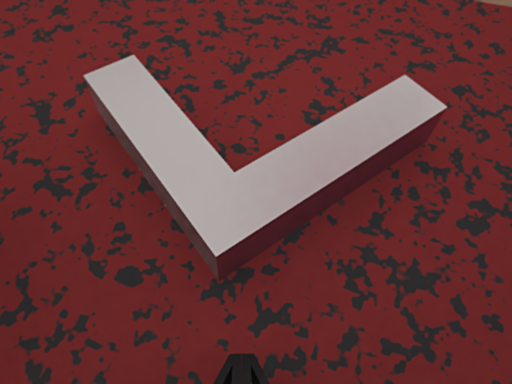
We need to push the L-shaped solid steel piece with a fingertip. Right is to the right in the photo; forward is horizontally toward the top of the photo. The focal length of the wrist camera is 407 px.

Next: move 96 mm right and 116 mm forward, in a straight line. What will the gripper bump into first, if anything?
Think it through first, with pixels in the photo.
Path of the gripper's tip: (241, 359) to (426, 127)
Height above the table: 10 mm to 10 mm
After 121 mm, a finger hits the L-shaped solid steel piece at (390, 156).
Answer: The L-shaped solid steel piece

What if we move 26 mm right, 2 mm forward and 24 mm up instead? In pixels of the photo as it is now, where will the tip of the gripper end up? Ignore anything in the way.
(321, 339)
